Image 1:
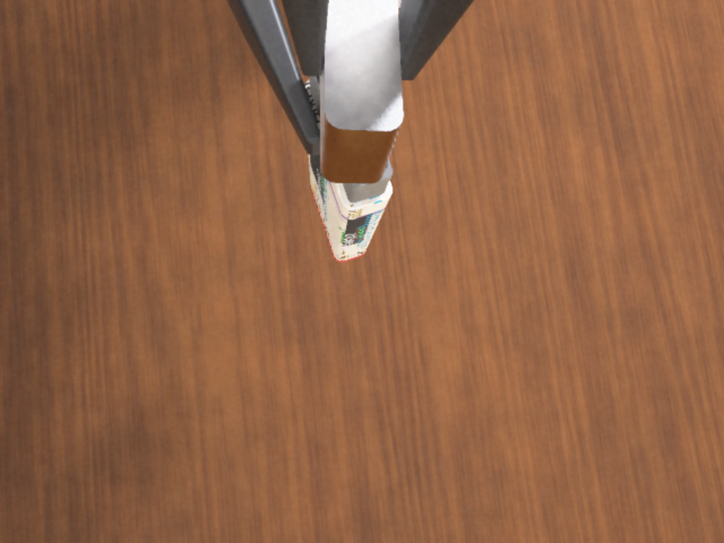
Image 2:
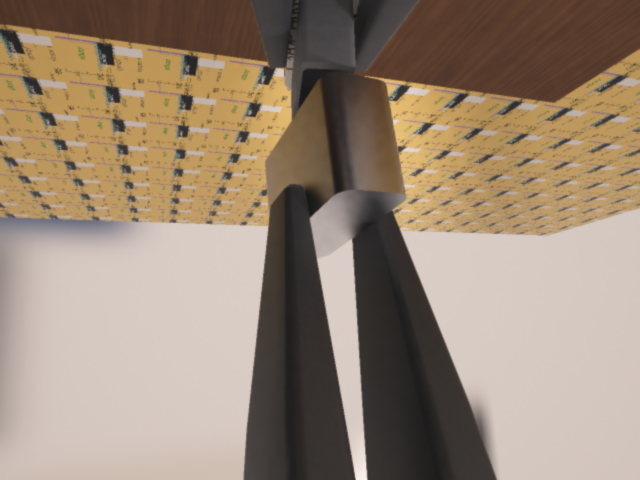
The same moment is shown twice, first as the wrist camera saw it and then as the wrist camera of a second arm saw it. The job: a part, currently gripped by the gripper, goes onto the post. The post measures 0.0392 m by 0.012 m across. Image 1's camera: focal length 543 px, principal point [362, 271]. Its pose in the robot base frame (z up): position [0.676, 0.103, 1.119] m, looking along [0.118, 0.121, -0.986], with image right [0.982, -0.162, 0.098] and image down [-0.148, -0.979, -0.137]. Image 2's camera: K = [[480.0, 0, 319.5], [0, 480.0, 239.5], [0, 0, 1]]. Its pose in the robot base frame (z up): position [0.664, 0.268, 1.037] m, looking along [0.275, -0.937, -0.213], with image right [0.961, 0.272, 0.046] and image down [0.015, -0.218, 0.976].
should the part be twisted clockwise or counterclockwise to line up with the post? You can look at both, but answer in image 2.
counterclockwise
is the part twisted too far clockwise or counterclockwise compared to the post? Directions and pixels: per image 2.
clockwise
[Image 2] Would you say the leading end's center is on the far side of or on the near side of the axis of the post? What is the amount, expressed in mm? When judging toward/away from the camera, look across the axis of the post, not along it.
0 mm
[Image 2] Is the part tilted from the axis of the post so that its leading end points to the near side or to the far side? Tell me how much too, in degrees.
5.5° to the far side
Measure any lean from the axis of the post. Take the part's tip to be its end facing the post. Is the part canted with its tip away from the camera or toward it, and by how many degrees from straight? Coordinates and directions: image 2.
Tip away from the camera, 5.5°
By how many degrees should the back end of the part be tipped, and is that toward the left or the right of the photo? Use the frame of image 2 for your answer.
5.1°, toward the left.
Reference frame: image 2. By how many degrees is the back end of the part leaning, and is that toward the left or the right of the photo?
5.1°, toward the right.
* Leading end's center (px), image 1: [350, 106]
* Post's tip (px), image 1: [350, 115]
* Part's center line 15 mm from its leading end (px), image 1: [356, 71]
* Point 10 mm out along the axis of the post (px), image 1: [352, 98]
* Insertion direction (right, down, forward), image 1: [-0.07, 0.13, 0.99]
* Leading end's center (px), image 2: [318, 128]
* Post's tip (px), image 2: [319, 108]
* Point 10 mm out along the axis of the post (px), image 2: [319, 145]
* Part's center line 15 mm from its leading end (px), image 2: [325, 184]
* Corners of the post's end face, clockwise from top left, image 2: [300, 61], [357, 64], [332, 141], [291, 140]
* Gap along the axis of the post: 6 mm
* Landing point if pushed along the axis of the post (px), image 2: [318, 108]
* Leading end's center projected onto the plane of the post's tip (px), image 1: [349, 115]
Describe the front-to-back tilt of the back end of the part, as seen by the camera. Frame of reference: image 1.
Leaning away from the camera
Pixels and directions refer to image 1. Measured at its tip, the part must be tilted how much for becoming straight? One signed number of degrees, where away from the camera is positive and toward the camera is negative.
+7.3°
